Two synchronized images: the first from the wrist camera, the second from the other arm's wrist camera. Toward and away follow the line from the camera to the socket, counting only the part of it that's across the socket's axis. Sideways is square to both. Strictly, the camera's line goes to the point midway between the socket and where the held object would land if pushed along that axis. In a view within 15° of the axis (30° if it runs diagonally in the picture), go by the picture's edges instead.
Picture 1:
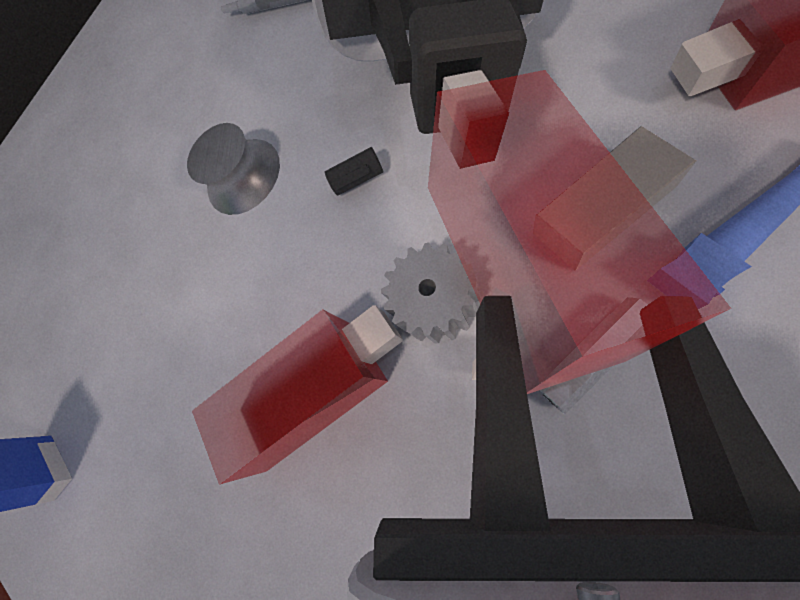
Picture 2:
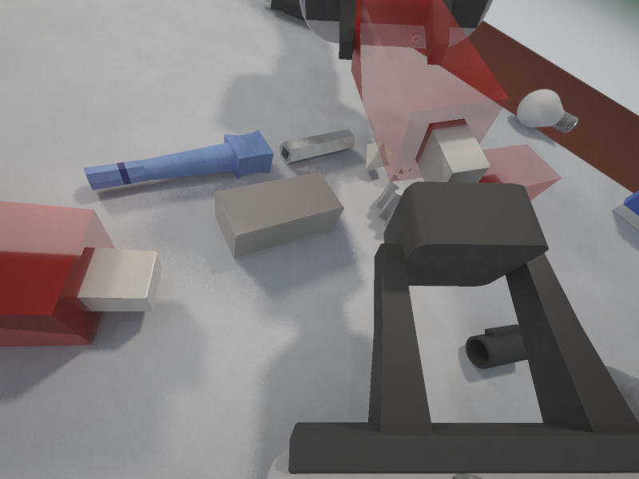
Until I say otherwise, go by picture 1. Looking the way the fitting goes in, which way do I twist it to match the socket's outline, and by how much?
Counterclockwise, 3°

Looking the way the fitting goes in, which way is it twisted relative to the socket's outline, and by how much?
Clockwise, 3°

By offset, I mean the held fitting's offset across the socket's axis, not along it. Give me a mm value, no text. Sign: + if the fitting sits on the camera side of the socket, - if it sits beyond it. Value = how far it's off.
2

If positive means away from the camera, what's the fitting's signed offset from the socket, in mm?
-2 mm

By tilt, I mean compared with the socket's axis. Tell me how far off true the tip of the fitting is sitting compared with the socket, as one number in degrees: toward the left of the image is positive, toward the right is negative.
9°

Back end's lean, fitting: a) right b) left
a

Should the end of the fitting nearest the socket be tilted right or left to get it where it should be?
right
